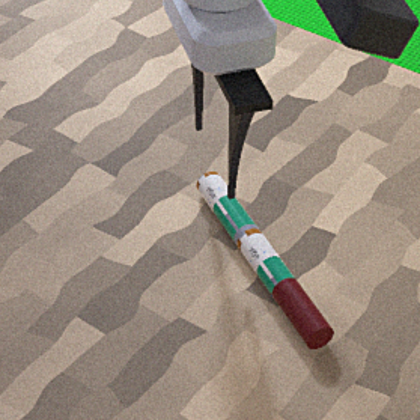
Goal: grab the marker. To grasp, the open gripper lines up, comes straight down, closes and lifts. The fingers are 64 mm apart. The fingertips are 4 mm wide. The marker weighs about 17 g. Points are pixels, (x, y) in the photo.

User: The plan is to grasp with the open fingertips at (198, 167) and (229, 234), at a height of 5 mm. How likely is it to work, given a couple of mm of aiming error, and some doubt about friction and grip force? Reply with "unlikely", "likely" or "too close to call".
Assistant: unlikely
